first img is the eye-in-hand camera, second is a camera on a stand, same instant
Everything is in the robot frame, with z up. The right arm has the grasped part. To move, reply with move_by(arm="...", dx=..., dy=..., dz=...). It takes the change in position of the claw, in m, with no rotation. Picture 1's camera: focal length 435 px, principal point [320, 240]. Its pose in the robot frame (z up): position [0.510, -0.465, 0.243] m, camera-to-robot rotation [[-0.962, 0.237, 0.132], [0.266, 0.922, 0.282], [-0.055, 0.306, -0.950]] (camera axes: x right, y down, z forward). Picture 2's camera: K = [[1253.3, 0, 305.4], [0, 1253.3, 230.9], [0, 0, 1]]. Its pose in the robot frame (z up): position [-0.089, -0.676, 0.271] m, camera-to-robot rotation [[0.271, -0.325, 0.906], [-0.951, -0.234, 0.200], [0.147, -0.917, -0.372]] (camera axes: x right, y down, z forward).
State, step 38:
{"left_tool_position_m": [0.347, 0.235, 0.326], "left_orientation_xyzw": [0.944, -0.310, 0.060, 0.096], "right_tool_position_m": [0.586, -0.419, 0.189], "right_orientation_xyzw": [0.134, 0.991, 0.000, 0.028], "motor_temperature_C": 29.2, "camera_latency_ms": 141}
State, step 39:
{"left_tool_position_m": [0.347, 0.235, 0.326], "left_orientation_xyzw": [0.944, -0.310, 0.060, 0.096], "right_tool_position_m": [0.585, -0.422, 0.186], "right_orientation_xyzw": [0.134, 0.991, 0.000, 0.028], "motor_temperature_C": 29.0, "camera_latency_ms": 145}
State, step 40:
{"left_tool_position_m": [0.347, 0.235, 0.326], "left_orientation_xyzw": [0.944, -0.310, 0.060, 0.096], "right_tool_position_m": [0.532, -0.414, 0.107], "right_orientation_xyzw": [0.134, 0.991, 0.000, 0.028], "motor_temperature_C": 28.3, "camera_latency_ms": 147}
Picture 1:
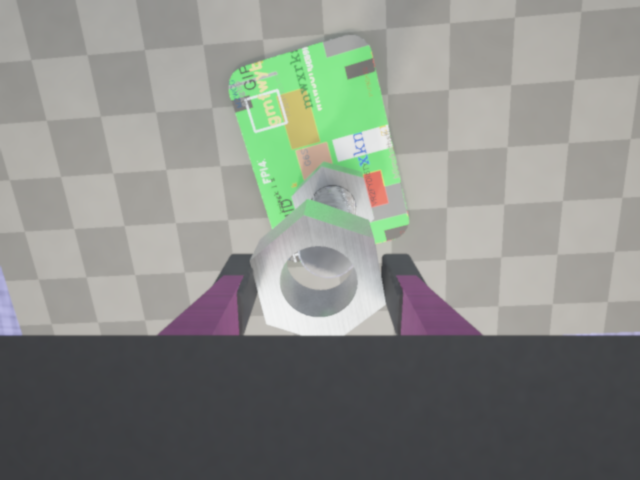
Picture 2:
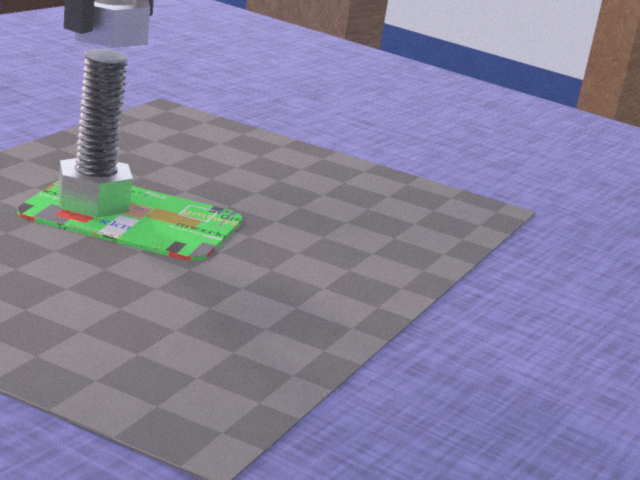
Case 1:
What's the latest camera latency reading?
147 ms
